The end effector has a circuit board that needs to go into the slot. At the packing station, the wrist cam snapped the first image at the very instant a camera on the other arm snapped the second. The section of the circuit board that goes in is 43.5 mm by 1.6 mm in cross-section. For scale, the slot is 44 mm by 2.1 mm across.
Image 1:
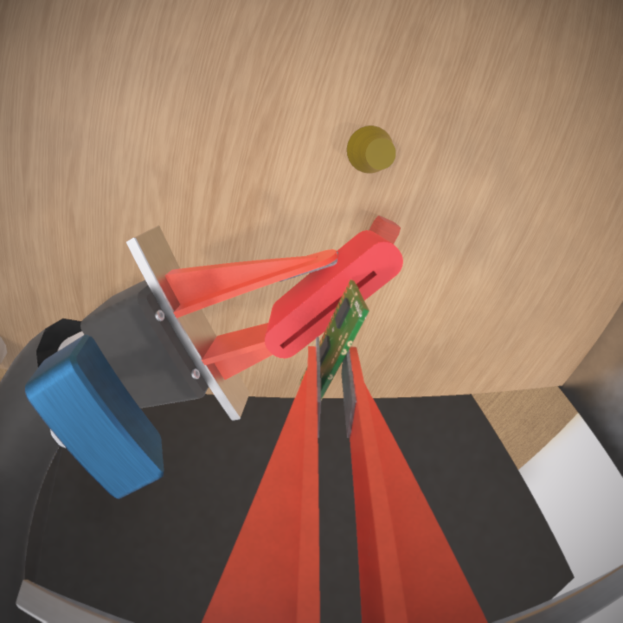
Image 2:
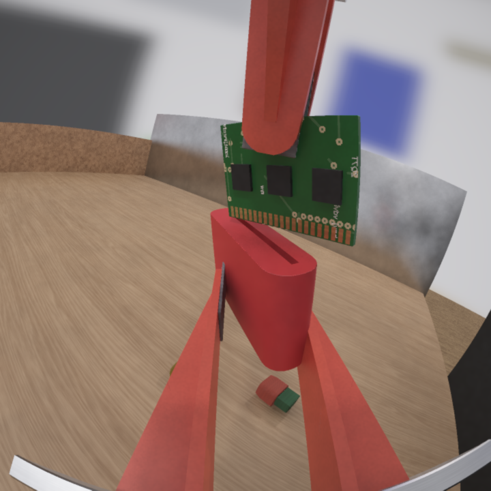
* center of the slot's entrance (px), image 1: x=326, y=311
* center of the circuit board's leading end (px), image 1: x=325, y=333
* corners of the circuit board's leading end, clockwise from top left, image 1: x=349, y=279, x=354, y=281, x=304, y=381, x=300, y=379
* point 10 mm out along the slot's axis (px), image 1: x=328, y=322
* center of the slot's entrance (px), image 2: x=257, y=233
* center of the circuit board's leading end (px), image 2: x=282, y=228
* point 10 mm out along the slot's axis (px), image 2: x=256, y=200
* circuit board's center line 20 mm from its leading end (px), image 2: x=280, y=158
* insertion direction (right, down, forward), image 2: [0.04, 0.91, 0.42]
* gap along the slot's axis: 2 mm
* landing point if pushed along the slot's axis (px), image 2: x=282, y=235
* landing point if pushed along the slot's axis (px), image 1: x=325, y=331
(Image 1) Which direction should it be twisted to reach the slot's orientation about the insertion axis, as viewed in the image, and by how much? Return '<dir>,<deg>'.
clockwise,25.8
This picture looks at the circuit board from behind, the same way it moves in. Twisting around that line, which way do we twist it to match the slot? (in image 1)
Clockwise.
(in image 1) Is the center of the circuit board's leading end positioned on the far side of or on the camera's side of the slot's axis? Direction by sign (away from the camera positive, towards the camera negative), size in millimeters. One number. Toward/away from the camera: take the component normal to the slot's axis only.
8
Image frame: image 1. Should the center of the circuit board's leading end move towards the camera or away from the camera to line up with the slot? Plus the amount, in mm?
towards, 8 mm
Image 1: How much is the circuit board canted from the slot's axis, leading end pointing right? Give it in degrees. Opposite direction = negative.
1.2
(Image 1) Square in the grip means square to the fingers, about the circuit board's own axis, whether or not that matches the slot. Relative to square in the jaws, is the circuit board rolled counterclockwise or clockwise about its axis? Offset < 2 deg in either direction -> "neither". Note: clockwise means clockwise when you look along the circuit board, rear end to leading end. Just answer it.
clockwise
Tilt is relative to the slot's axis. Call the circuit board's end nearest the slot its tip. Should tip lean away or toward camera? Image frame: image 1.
toward
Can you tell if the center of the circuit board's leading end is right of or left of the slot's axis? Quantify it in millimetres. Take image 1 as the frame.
left, 2 mm
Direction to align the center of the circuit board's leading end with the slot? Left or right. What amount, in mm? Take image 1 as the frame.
right, 2 mm
